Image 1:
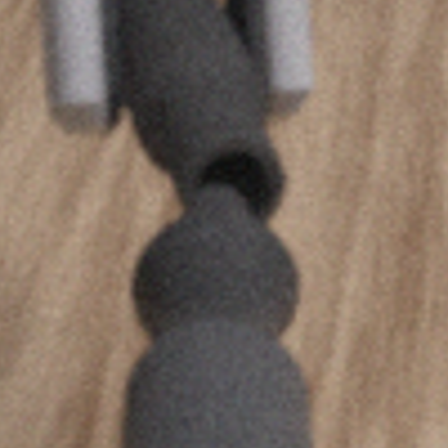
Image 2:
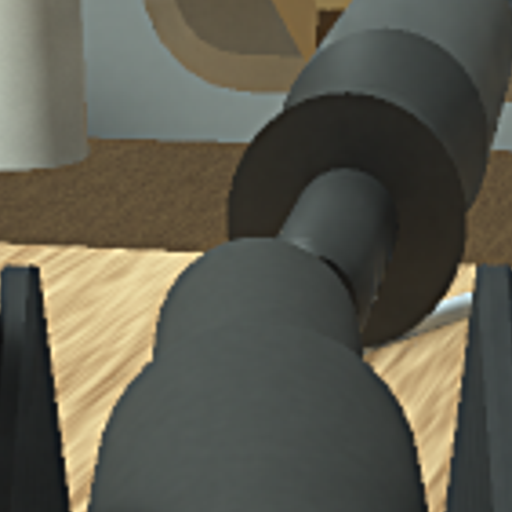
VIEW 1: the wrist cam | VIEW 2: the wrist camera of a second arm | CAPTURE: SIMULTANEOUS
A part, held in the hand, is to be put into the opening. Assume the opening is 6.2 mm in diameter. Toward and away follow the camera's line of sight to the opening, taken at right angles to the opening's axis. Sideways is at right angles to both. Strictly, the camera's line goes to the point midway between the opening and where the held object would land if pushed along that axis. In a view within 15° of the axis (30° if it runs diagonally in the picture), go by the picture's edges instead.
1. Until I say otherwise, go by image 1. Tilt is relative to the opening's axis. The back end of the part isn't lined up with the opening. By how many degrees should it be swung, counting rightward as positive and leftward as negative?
+8.8°
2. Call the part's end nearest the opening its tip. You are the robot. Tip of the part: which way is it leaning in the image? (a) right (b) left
a
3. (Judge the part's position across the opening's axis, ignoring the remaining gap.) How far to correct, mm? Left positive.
-2.1 mm
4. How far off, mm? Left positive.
2.1 mm
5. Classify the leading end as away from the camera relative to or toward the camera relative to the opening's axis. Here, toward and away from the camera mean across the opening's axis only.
Toward
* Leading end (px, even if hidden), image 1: (214, 213)
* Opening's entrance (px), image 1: (233, 189)
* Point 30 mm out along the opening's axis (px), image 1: (309, 362)
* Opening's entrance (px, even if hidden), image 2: (257, 342)
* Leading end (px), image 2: (308, 306)
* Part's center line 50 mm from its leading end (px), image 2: (414, 79)
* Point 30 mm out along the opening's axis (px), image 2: (257, 166)
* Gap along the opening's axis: 4.7 mm
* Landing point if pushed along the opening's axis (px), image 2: (310, 340)
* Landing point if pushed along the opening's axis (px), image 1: (205, 190)
